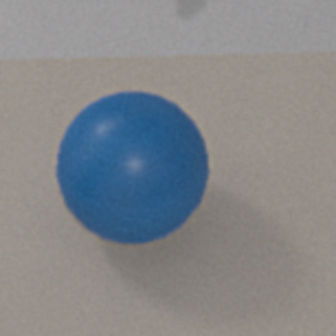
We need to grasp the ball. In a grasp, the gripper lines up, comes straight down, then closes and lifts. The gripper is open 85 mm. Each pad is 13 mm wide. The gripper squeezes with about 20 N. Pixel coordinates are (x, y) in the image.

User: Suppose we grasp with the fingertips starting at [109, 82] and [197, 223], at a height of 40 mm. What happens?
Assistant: It's held firmly, and lifts cleanly.
